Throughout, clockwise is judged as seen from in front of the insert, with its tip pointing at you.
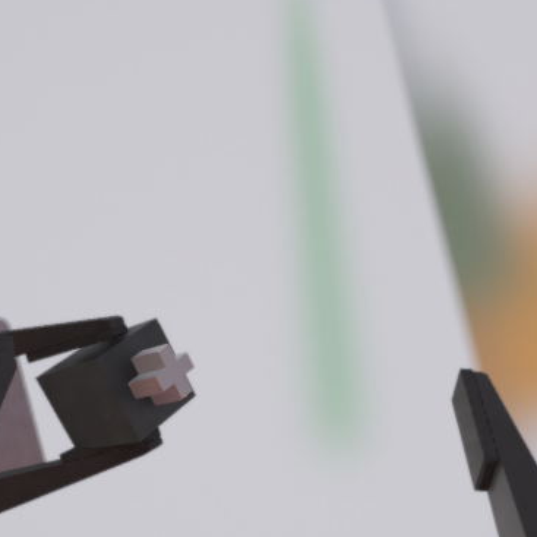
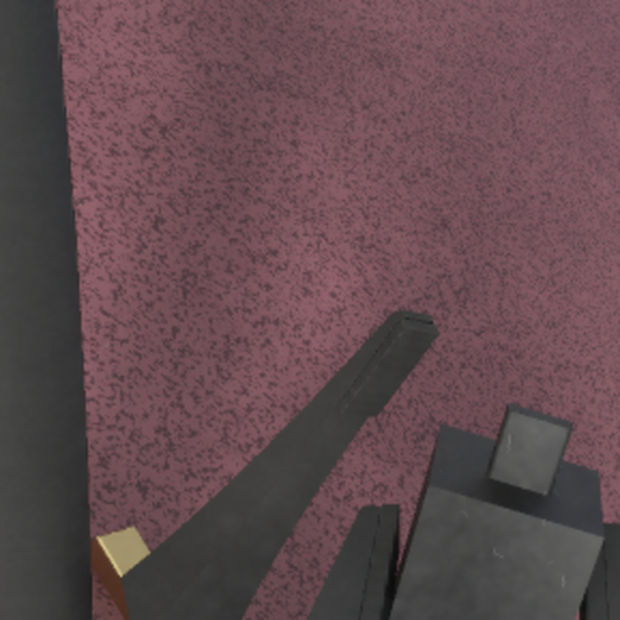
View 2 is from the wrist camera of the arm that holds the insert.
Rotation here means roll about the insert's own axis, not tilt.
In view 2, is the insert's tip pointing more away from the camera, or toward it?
away

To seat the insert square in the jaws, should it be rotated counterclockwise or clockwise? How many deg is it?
13° clockwise

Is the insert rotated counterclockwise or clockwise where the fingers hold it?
counterclockwise

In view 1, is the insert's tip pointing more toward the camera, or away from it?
toward
